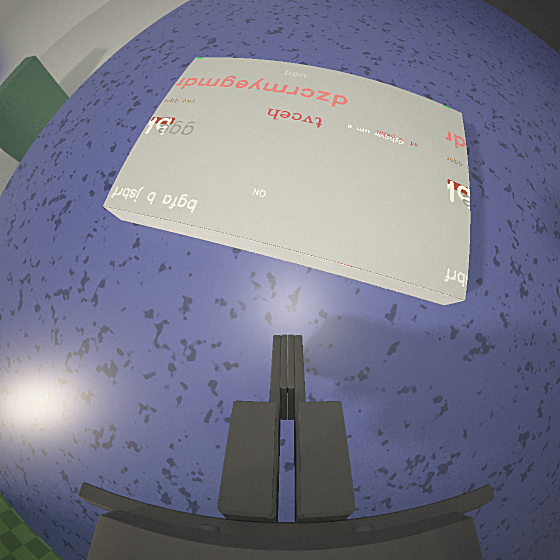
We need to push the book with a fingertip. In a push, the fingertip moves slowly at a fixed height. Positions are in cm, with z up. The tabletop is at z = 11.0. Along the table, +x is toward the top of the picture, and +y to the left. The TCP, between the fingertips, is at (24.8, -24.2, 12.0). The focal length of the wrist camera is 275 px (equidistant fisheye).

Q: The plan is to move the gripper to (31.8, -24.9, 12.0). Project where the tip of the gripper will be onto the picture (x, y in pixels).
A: (300, 202)

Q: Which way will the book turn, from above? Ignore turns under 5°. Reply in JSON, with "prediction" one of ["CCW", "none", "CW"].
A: {"prediction": "none"}
